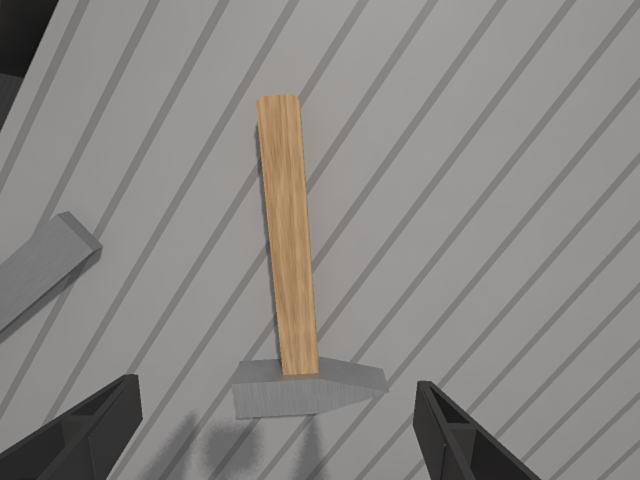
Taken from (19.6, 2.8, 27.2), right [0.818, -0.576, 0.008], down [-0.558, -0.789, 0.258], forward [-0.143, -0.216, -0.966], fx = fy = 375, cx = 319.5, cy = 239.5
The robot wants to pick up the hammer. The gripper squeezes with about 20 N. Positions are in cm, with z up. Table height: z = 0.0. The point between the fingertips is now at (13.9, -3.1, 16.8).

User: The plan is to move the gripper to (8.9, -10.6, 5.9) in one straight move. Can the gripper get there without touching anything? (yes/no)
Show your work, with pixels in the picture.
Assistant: Path of the gripper's tip: (278, 400) to (302, 406)
Height above the table: 16.8 cm to 5.9 cm
Nothing is in the way.
Answer: yes

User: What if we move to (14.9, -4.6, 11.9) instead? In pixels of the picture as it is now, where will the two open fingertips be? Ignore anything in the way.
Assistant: (228, 338) and (422, 343)

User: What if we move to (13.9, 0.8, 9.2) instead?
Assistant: (156, 239) and (334, 244)

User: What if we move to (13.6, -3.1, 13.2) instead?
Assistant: (174, 342) and (386, 347)

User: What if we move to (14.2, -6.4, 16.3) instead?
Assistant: (216, 449) and (464, 453)

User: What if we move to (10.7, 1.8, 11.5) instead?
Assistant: (65, 275) and (265, 280)

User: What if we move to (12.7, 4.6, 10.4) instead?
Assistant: (67, 193) and (265, 199)
